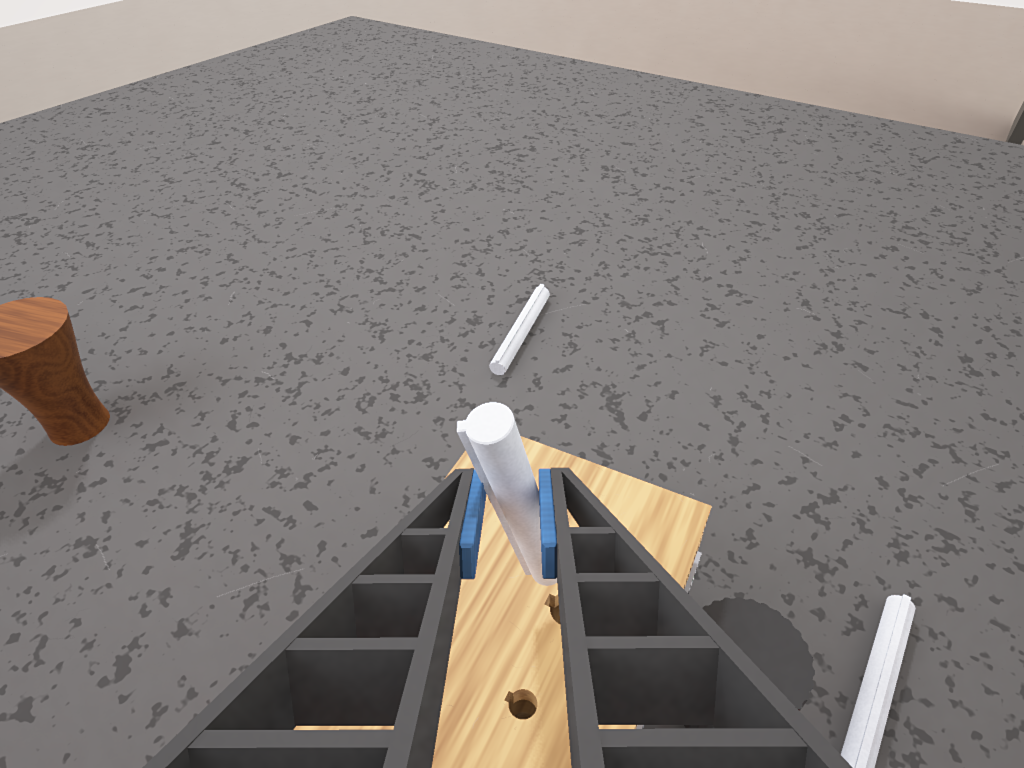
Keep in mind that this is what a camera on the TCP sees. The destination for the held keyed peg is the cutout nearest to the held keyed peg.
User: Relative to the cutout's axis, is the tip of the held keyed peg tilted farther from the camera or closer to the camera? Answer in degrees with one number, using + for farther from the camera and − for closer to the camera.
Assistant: 10
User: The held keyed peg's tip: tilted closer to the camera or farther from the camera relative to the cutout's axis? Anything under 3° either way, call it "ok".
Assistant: farther
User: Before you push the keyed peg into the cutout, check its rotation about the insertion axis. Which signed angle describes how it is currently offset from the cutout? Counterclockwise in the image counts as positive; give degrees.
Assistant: +27°
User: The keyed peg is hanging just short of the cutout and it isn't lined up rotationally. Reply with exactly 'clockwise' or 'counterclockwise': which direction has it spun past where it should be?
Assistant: counterclockwise
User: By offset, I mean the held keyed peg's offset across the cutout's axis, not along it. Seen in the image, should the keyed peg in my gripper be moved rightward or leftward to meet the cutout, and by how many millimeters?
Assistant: Rightward, 5.7 mm
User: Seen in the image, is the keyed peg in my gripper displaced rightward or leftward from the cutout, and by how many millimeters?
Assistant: Leftward, 5.7 mm
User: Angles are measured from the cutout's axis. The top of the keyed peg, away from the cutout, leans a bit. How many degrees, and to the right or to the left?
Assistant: 9° to the left
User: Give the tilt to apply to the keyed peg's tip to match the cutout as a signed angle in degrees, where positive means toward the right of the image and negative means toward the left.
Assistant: -9°
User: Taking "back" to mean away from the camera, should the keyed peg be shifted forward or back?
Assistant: forward
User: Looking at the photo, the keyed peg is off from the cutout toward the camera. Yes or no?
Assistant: No
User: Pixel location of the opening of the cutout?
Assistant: x=568, y=608
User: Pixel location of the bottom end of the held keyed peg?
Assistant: x=547, y=569
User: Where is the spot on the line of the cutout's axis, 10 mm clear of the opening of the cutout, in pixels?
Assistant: x=569, y=589
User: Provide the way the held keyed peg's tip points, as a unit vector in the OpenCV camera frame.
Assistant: [0.19, 0.60, 0.77]
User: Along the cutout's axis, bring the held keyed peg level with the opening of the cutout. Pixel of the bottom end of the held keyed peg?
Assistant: x=547, y=594
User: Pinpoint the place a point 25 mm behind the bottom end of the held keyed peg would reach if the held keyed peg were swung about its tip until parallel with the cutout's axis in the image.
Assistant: x=549, y=510
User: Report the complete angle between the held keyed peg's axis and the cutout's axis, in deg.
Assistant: 13
